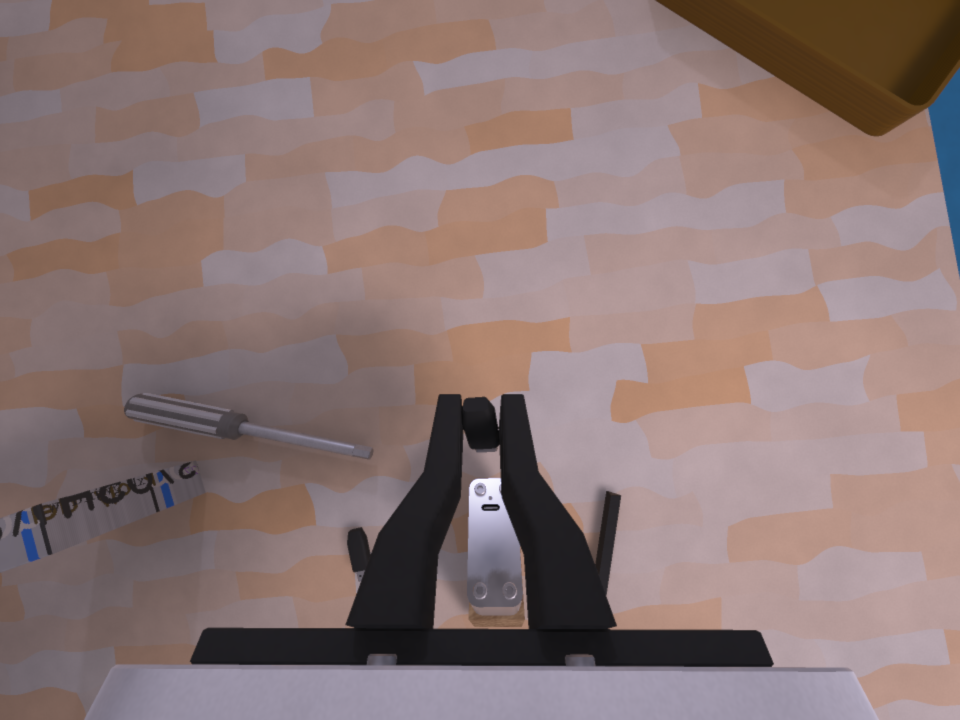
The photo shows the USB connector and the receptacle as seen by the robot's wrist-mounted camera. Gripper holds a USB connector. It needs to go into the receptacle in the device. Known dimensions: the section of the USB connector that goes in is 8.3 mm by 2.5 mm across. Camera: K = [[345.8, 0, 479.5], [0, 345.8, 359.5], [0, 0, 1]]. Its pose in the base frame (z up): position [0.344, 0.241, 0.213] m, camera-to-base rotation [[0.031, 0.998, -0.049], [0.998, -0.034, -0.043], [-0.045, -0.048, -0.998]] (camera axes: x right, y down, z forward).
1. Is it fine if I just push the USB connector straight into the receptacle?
Not yet. Swing the USB connector's rear end 4° right, pivoting on its tip. Shift the USB connector 0.5 mm left and 2.3 mm toward the camera. Then guide it straight in.
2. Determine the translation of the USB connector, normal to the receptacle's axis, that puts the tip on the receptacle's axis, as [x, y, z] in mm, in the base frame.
[1.8, -0.4, 1.5]
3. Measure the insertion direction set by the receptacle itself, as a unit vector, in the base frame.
[0.62, 0.00, -0.78]
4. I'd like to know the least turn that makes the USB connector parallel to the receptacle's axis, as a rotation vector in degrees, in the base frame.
[-3, 0, -3]
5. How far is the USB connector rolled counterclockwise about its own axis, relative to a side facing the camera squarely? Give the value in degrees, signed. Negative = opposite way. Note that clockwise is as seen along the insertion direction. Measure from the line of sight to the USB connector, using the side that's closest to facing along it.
-12
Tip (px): [486, 449]
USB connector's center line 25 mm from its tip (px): [477, 412]
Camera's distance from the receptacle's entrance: 18.2 cm
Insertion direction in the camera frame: [0.05, 0.66, 0.75]
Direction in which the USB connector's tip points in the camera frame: [0.13, 0.66, 0.74]
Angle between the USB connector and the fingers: 90°
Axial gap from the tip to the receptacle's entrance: 55.5 mm
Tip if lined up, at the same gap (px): [485, 455]
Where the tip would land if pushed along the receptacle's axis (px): [491, 502]
